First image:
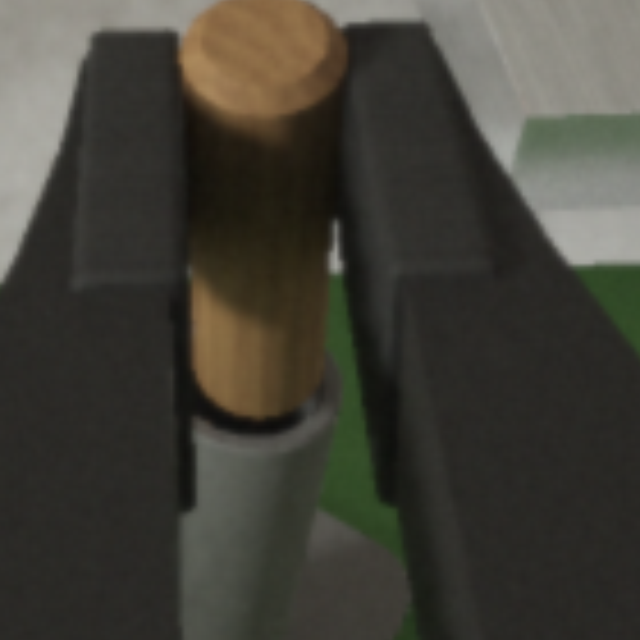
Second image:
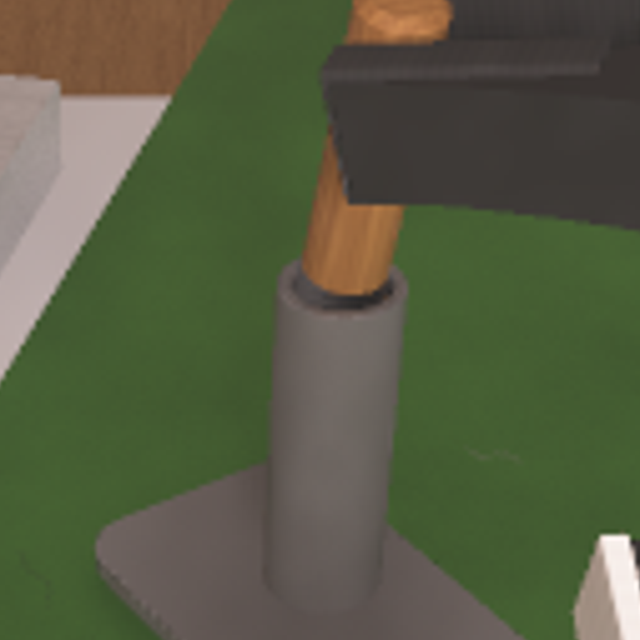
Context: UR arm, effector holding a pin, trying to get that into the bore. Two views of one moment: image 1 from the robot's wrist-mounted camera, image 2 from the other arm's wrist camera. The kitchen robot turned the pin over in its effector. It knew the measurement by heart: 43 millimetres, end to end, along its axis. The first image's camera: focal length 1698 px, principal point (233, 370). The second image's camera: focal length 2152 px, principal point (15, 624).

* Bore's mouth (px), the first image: (250, 377)
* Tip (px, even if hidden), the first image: (259, 370)
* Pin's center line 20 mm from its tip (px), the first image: (261, 238)
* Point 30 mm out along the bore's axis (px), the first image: (293, 125)
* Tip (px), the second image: (343, 273)
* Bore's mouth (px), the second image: (342, 282)
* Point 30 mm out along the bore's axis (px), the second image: (356, 75)
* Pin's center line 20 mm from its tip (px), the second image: (370, 153)
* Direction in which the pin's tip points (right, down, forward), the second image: [-0.05, 0.63, 0.78]
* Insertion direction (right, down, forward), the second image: [0.04, 0.75, 0.66]
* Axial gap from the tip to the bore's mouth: 0.001 m
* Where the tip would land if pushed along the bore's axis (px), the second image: (343, 279)
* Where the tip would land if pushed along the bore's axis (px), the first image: (258, 377)
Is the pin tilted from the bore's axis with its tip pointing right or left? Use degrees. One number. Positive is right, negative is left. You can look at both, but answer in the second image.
-6
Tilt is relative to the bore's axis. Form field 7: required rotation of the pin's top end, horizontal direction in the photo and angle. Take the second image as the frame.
Left, 6°
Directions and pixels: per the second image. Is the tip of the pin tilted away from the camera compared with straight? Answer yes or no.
yes
